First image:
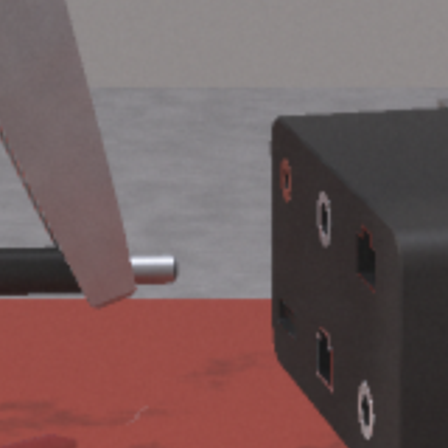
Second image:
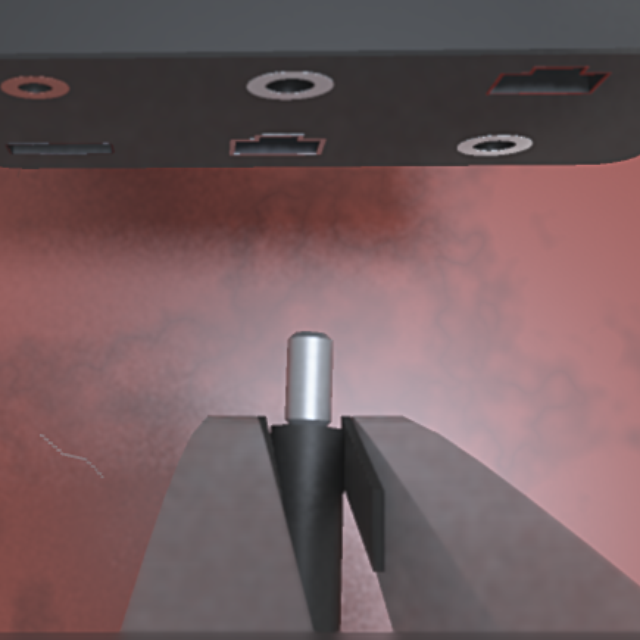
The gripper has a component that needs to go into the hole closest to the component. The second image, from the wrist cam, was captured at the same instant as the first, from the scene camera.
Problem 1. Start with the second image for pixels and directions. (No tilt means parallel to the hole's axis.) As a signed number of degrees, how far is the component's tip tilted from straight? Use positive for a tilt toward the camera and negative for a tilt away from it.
-2°

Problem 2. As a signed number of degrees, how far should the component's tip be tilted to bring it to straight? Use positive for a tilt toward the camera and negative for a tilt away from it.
+2°

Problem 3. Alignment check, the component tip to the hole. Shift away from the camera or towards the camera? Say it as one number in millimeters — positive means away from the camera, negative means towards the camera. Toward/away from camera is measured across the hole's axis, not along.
-7.3

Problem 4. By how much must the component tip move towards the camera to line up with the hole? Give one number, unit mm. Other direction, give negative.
7.3

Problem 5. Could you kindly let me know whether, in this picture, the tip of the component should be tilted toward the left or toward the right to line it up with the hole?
The tip should be tilted toward the left.

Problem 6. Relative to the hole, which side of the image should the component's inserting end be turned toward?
Left
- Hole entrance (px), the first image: (324, 219)
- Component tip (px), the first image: (176, 268)
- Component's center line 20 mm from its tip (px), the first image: (68, 270)
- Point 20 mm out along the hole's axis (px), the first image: (220, 225)
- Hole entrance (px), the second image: (290, 85)
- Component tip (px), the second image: (310, 333)
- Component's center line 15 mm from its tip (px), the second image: (306, 463)
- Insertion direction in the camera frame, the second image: [0.00, -0.96, 0.30]
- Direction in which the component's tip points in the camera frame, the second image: [0.07, -0.94, 0.32]
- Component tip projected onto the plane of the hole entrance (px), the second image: (302, 103)
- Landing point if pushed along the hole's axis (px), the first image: (327, 259)
